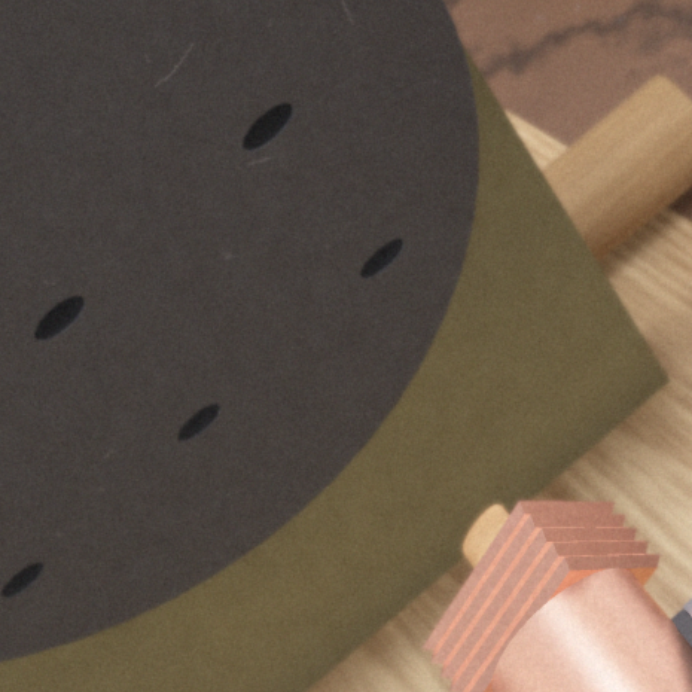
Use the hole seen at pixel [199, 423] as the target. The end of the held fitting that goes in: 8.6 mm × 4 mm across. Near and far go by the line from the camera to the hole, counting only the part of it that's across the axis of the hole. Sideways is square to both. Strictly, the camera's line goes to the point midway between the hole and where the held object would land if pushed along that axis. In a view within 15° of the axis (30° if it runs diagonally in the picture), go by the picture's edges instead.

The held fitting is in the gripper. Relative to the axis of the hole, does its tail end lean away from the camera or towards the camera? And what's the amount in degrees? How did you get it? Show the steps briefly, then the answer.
Tip at [481, 528]
20 mm back along its center line: [574, 650]
If it were straight, that would be at [576, 648]
The difference has a component of 0.2 px away from the camera
At about 3.82 px/mm, that's 0.2 / 3.82 = 0.1 mm
Its tail end leans asin(0.1 / 20) = 0° that way
Answer: 0 deg
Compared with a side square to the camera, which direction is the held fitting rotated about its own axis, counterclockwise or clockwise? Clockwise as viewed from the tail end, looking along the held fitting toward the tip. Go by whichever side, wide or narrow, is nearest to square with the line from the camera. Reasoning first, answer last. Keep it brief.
Across its tip, its midline runs from [466, 551] to [497, 504]
Square to the camera, that would run from [455, 547] to [507, 509]
So it's rolled about 35° counterclockwise
Answer: counterclockwise
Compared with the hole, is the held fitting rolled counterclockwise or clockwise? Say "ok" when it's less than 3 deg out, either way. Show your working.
Across its tip, its midline runs from [466, 551] to [497, 504]
Matched to the hole, that would run from [457, 549] to [506, 507]
So it's rolled about 30° counterclockwise
Answer: counterclockwise
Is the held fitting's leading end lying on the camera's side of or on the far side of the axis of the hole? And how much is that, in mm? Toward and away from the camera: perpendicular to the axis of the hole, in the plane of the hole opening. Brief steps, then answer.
Tip at [481, 528], hole at [199, 423]
Gap along the axis ≈ 62.7 mm
Pushed straight in, it lands at [263, 252]
Its miss has a component of 102.8 px towards the camera
Scale that way ≈ 4.37 px/mm
Offset = 102.8 / 4.37 = 23.5 mm
Answer: camera's side, 23.5 mm
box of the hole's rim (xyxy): [178, 404, 220, 441]
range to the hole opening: 21.5 cm
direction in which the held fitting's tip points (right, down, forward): [-0.45, -0.64, 0.63]
